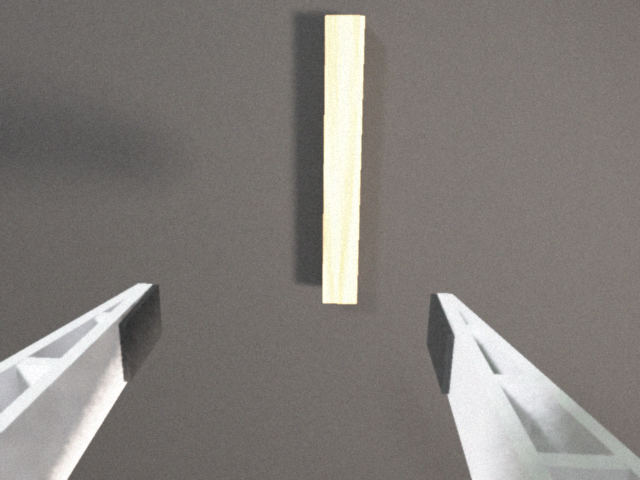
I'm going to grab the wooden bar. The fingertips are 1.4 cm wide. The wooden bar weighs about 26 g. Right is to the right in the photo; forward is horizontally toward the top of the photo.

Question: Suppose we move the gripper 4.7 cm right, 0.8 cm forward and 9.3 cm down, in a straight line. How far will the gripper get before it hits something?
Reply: All the way
